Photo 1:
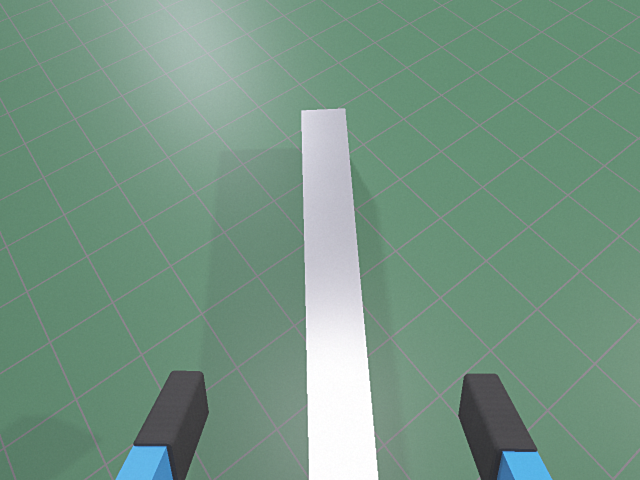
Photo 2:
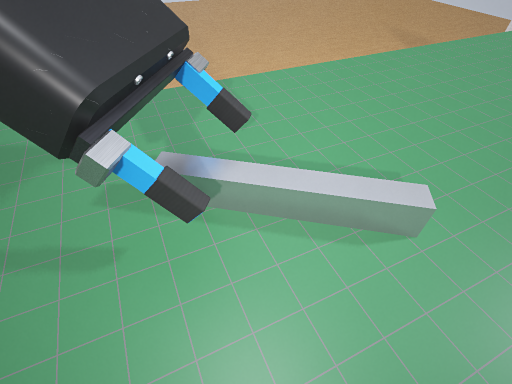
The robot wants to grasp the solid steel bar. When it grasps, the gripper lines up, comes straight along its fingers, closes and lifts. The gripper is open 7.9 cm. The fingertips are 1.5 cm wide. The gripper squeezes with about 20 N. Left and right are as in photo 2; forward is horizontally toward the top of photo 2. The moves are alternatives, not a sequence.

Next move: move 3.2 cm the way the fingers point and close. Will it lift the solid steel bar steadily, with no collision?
Yes

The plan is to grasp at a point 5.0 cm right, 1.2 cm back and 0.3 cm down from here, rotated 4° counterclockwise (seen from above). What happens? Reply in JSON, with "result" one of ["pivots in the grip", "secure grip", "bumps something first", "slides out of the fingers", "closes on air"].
{"result": "secure grip"}

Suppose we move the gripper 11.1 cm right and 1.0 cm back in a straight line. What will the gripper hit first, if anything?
Nothing

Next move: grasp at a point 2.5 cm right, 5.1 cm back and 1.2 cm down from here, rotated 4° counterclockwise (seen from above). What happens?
A finger hits the solid steel bar on the way in.

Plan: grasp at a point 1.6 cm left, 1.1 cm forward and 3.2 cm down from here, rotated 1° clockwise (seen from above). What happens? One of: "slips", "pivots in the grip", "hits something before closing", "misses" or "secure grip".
hits something before closing

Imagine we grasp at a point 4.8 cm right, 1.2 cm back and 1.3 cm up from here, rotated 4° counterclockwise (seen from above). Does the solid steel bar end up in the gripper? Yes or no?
No

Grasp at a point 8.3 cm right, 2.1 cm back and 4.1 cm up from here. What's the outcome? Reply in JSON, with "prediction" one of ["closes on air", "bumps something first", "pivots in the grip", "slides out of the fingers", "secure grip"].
{"prediction": "closes on air"}

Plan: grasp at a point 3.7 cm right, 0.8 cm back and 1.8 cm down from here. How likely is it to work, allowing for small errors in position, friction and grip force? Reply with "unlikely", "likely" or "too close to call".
likely
